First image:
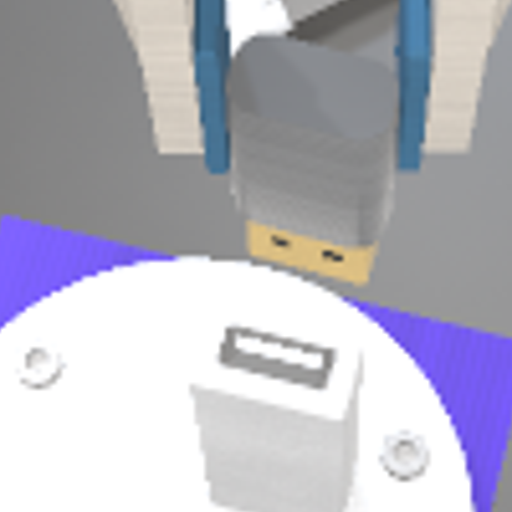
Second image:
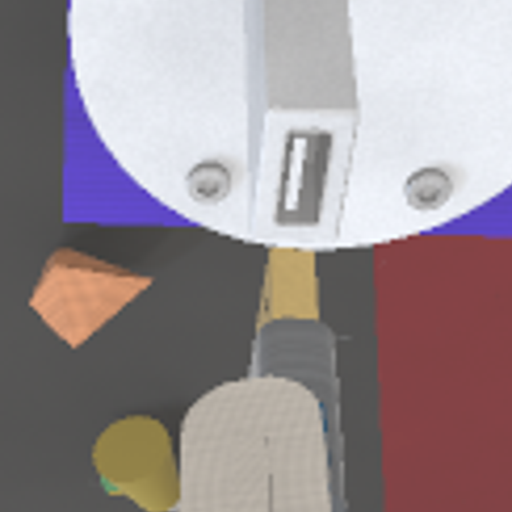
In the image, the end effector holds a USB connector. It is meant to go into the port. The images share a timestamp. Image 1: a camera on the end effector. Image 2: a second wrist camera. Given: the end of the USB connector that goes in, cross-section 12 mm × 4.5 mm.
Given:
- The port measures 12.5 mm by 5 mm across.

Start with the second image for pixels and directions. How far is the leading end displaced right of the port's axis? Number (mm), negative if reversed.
-2.8
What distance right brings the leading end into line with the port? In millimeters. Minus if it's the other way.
+2.8
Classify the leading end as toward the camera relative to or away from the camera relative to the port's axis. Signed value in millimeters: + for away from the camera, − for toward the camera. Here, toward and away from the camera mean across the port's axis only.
-3.9
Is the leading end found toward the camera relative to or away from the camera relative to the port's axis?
Toward
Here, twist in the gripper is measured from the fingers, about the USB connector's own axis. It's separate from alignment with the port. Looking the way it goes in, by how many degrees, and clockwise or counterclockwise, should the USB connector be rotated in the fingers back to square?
It should be rotated 16° counterclockwise back to square.
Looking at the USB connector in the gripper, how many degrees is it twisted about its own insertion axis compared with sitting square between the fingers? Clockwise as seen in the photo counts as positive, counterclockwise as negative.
16°
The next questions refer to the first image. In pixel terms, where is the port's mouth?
(276, 357)
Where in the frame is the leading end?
(313, 250)
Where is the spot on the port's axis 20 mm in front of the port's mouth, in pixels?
(272, 291)
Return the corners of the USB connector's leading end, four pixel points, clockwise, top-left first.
(261, 215), (378, 246), (365, 286), (248, 255)
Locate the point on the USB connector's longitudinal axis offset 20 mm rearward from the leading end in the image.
(313, 166)
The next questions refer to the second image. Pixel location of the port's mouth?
(303, 179)
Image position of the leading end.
(283, 293)
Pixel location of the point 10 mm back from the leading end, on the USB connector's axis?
(286, 356)
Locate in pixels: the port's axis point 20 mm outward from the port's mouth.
(310, 290)
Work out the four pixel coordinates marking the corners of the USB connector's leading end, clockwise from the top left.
(270, 245), (314, 248), (296, 338), (254, 336)
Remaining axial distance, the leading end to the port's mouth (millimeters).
24.8 mm
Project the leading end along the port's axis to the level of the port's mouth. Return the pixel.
(276, 153)
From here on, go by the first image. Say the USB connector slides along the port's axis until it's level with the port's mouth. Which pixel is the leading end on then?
(313, 336)
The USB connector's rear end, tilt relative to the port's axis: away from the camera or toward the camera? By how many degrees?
0 degrees
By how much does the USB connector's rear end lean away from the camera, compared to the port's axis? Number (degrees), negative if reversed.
0
